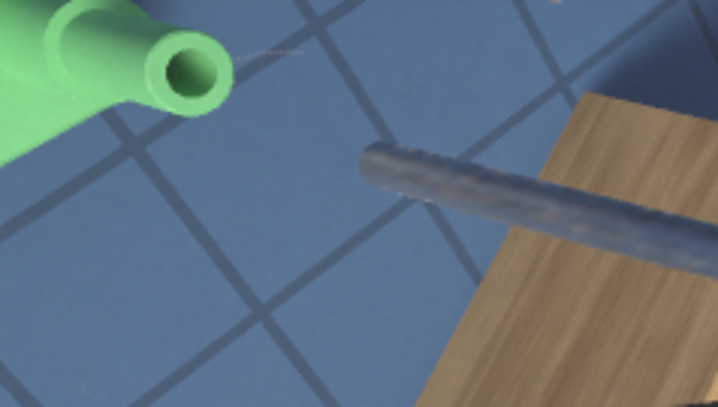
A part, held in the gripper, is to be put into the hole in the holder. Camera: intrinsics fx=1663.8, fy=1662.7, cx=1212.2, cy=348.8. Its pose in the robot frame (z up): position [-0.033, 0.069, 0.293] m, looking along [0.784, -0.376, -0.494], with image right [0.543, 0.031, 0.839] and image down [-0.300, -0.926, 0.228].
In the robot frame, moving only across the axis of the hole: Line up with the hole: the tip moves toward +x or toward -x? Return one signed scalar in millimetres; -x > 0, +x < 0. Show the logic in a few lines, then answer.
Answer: Move toward the bottom of the picture ≈ -4.7 mm, along [-0.45, -0.89, 0.00]
Move further from the camera ≈ -5.0 mm, along [0.89, -0.45, 0.00]
x: -4.7 × -0.45 + -5.0 × 0.89 = -2.3 mm
So: +2.3
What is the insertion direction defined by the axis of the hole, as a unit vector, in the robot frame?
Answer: [0.00, 0.00, -1.00]
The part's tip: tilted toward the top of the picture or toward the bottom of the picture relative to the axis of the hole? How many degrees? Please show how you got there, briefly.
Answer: Tip at (382, 164)
50 mm back along its center line: (638, 232)
If it were straight, that would be at (642, 240)
The difference has a component of 6.6 px toward the top of the picture
At about 8.82 px/mm, that's 6.6 / 8.82 = 0.7 mm
Its tail end leans asin(0.7 / 50) = 1° that way, so its tip points toward the bottom of the picture
So: Down, 1°
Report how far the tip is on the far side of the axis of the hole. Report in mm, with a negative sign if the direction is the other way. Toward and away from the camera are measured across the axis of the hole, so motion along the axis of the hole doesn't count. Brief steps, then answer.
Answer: Tip at (382, 164), hole at (191, 73)
Gap along the axis ≈ 38.7 mm
Pushed straight in, it lands at (218, 116)
Its miss has a component of 37.2 px further from the camera
Scale that way ≈ 7.47 px/mm
Offset = 37.2 / 7.47 = 5.0 mm
So: +5.0
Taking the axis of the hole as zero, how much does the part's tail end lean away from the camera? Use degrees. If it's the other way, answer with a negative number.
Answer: -1
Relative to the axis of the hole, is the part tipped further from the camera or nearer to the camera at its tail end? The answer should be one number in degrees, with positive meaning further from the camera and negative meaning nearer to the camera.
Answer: -1
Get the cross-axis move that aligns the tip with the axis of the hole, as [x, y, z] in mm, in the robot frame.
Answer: [-2.3, 6.5, 0.0]
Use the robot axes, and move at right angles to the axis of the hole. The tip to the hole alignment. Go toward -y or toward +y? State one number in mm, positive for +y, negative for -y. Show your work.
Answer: Move toward the bottom of the picture ≈ -4.7 mm, along [-0.45, -0.89, 0.00]
Move further from the camera ≈ -5.0 mm, along [0.89, -0.45, 0.00]
y: -4.7 × -0.89 + -5.0 × -0.45 = 6.4 mm
So: +6.4
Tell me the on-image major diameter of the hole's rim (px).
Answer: 52 px
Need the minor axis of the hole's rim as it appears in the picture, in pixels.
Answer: 49 px
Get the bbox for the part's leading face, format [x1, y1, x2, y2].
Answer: [359, 140, 404, 187]
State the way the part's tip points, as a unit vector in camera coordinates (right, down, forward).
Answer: [-0.83, -0.21, 0.51]
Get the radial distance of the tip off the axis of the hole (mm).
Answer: 6.9 mm
